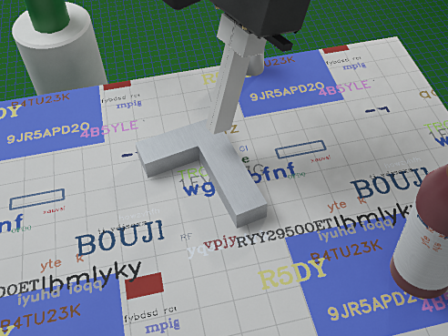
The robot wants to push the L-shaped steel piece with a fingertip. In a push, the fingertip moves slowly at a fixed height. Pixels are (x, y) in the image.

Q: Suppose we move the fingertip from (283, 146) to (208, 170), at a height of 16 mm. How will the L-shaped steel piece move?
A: It slides, and turns clockwise by about 20° (seen from above).
